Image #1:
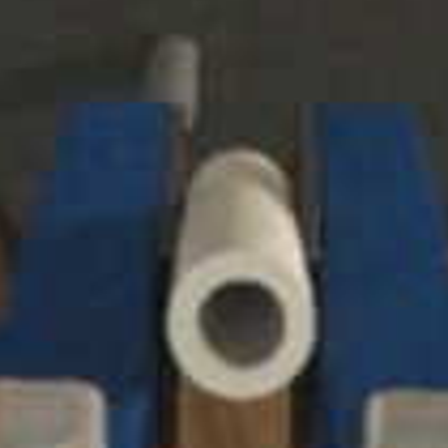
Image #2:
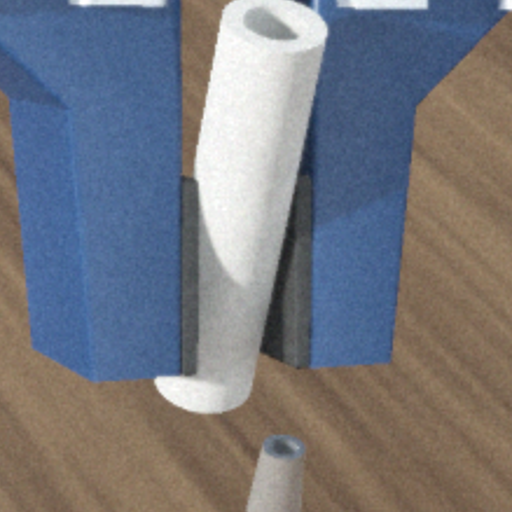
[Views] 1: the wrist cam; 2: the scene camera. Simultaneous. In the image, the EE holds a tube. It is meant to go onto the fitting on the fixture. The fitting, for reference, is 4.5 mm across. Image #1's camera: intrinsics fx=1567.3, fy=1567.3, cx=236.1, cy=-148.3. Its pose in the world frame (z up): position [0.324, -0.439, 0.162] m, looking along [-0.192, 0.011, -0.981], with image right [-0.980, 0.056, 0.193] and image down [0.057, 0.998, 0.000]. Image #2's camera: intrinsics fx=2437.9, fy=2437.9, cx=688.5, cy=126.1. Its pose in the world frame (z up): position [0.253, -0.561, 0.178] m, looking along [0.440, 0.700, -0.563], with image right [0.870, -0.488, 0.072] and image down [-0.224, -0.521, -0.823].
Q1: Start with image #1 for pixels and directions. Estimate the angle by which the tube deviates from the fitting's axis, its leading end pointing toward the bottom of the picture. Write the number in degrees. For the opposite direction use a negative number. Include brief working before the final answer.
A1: Leading end at (238,202)
30 mm back along its center line: (240,299)
If it were straight, that would be at (247,344)
The difference has a component of 43.9 px toward the top of the picture
At about 17.03 px/mm, that's 43.9 / 17.03 = 2.6 mm
Its rear end leans asin(2.6 / 30) = 5° that way, so its leading end points toward the bottom of the picture
Answer: 5

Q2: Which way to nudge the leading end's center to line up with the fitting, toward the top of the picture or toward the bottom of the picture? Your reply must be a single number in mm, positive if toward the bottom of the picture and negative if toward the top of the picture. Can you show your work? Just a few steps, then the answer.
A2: Leading end at (238,202), fitting at (165,121)
Gap along the axis ≈ 3.1 mm
Pushed straight on, it lands at (237,191)
Its miss has a component of 69.7 px toward the bottom of the picture
Scale that way ≈ 12.56 px/mm
Offset = 69.7 / 12.56 = 5.5 mm
Answer: -5.5

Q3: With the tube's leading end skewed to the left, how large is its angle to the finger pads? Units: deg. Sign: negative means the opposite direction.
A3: 1

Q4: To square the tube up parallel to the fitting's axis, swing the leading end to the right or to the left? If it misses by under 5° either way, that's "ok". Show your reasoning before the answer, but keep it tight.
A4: Leading end at (238,202)
30 mm back along its center line: (240,299)
If it were straight, that would be at (247,344)
The difference has a component of 6.6 px to the left
At about 17.31 px/mm, that's 6.6 / 17.31 = 0.4 mm
Its rear end leans asin(0.4 / 30) = 1° that way, so its leading end points to the right
Answer: ok
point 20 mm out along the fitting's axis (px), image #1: (157,189)
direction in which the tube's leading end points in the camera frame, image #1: [0.00, 0.04, 1.00]
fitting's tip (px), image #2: (284,446)
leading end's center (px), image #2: (202,384)
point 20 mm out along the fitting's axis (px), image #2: (317,242)
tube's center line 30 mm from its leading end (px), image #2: (263,82)
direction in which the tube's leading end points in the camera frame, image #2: [-0.26, 0.83, 0.50]
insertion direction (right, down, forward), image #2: [-0.21, 0.87, 0.45]
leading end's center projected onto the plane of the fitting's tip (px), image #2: (198,415)

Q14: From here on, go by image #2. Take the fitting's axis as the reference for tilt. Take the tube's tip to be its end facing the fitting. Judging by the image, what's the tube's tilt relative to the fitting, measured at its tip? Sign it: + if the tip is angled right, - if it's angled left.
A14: -3°

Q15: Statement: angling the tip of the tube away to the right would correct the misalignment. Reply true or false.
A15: true

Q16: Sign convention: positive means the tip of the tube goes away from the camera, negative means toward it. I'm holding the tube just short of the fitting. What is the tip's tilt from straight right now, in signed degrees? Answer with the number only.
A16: 4

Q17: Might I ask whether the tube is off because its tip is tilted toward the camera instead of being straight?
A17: No
